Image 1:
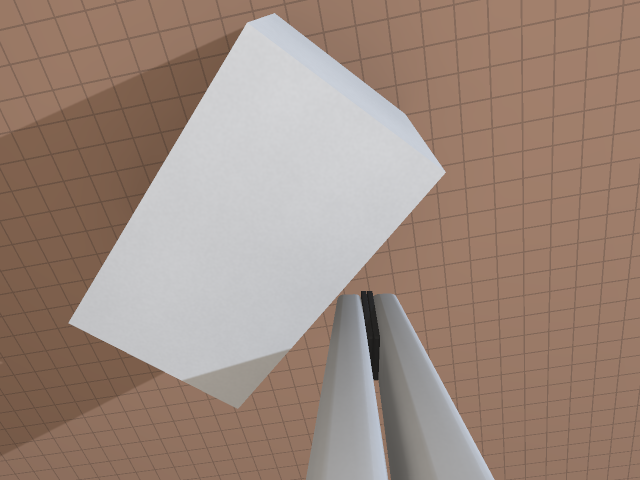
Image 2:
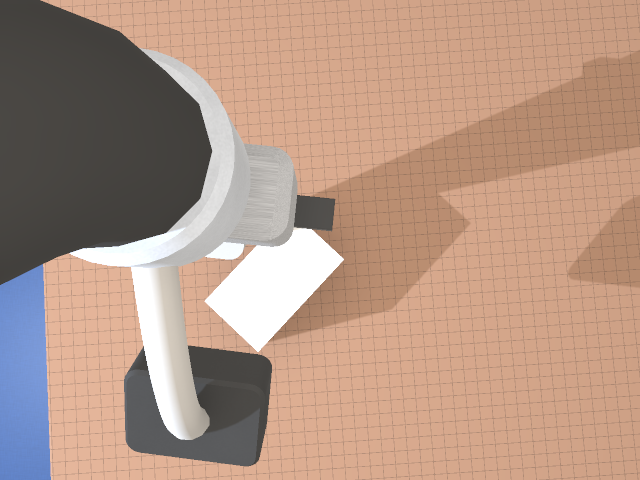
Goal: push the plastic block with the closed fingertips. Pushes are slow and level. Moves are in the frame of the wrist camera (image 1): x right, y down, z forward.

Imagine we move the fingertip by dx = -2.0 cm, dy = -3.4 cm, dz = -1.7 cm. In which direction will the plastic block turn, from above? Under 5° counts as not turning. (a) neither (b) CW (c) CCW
c
